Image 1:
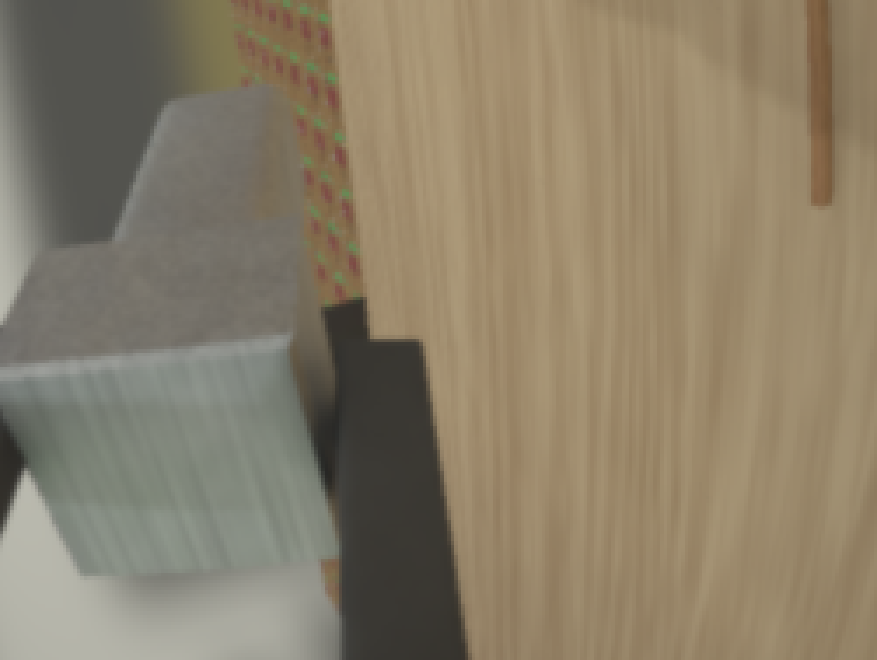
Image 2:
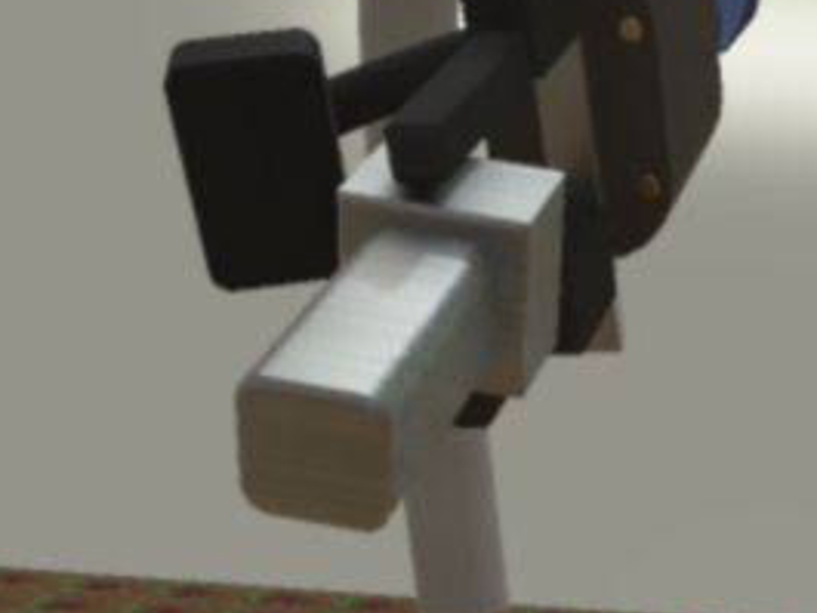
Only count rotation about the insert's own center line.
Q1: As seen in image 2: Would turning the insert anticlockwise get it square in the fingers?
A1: Yes
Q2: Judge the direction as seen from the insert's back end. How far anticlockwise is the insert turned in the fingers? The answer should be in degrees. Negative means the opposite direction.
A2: +11
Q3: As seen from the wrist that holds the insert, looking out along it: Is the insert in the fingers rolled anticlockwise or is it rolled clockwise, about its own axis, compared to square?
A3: Anticlockwise
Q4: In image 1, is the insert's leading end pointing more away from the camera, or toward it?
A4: Away
